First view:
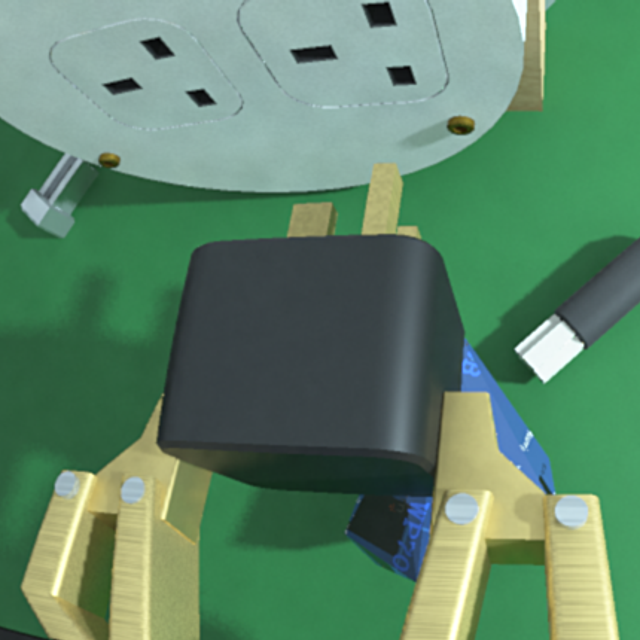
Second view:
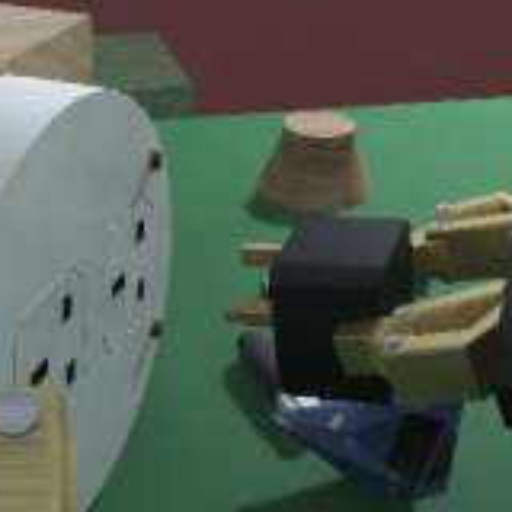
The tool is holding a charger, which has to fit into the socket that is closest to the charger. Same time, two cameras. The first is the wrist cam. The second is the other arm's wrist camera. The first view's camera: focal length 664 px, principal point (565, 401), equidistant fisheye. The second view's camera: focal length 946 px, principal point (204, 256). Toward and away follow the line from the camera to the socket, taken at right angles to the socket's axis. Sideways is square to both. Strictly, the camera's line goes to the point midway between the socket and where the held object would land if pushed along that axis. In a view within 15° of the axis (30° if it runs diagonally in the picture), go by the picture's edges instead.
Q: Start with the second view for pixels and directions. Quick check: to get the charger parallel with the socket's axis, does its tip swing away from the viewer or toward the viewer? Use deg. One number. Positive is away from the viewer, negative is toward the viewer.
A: -5

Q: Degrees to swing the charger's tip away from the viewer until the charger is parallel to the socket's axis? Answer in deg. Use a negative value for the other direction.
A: -5

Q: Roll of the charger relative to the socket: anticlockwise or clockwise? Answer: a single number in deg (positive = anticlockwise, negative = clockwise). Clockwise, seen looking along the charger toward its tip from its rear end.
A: -1

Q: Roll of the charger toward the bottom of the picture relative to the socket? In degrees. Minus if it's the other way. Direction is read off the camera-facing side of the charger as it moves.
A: -1

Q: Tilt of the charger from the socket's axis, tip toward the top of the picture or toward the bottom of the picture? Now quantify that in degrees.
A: 7° down

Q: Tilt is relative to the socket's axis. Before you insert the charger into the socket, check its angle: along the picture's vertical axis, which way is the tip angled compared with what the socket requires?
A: Down

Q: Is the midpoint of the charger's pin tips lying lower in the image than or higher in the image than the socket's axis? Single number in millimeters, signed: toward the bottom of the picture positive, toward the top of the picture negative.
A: 0.4

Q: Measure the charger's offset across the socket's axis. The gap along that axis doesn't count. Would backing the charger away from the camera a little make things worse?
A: Yes

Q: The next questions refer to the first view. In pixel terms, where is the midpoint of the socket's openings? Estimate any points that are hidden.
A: (347, 50)

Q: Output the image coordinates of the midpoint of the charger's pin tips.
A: (352, 205)

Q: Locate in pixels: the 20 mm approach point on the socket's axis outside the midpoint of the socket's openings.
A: (333, 132)

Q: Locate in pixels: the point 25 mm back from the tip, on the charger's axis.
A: (333, 326)

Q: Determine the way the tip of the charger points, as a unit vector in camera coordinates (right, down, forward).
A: [0.01, -0.96, 0.26]

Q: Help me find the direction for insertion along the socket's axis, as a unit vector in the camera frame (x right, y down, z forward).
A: [0.01, -0.99, 0.11]

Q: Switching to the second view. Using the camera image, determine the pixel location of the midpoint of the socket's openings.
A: (128, 274)

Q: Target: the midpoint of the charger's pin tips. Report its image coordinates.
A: (235, 298)

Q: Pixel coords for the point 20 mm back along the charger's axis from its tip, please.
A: (296, 303)

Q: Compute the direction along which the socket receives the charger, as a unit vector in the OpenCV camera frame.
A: [-0.94, -0.19, 0.29]

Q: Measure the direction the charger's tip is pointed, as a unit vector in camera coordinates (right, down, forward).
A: [-0.93, -0.05, 0.37]

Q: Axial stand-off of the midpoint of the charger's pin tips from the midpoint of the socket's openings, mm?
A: 34.7 mm

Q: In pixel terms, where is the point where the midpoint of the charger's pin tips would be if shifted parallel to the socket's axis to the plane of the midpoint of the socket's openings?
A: (134, 277)

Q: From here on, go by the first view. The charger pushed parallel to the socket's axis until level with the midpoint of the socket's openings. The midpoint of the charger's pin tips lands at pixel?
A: (373, 58)

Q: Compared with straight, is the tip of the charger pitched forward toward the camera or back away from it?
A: The tip is pitched back away from the camera.

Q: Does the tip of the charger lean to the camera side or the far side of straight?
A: It leans to the far side, by 8°.

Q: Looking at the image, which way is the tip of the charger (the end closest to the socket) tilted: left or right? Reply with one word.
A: right

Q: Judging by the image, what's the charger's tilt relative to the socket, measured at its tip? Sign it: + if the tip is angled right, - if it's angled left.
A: 3°

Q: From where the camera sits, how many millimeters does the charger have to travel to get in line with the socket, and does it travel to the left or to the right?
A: 5.8 mm, to the left

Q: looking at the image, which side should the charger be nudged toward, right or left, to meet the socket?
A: left
